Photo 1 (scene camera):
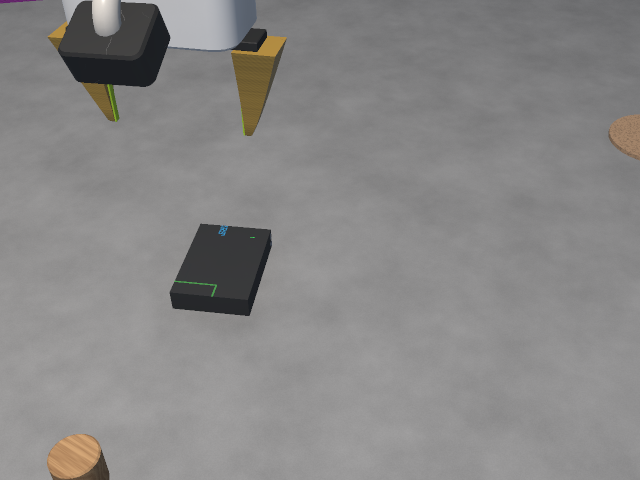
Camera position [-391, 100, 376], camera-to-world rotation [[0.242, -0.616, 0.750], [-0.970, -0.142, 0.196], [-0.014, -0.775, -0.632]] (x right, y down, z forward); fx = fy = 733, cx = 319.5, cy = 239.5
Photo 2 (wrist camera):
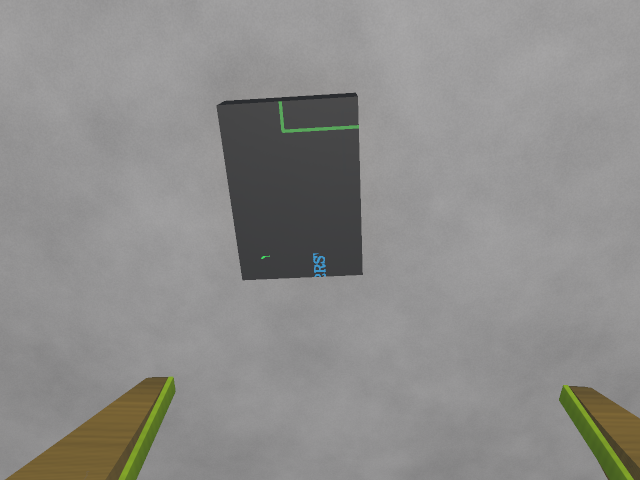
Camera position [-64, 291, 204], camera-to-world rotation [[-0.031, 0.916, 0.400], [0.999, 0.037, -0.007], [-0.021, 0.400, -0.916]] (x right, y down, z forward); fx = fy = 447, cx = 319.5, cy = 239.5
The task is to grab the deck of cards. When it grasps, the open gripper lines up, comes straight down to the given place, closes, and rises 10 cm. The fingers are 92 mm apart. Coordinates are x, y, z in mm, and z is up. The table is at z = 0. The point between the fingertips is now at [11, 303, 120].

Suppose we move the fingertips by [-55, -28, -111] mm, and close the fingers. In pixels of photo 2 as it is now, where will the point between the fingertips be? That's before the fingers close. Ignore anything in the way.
[288, 96]

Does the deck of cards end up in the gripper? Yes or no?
No

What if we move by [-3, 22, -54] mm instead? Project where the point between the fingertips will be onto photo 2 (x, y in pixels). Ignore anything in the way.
[419, 275]

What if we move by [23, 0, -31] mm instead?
[354, 375]

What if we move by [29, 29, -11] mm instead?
[456, 444]
